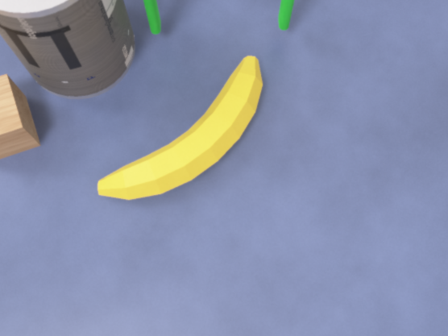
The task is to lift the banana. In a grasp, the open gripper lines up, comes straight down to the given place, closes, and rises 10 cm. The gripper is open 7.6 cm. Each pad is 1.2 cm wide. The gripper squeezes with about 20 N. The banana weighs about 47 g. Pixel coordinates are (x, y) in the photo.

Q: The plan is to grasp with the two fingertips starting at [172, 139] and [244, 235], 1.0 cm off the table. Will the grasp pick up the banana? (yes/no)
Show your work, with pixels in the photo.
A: Way in: clear.
The fingers overlap it by 1.4 cm from their tips.
Width at the pads: 2.8 cm
Once gripped, the pads press on it about 10° from head-on.
Weight: about 47 g
Center of mass: [196, 139], 1.6 cm horizontally from the middle of where it's gripped
The pads can hold that.
Answer: yes
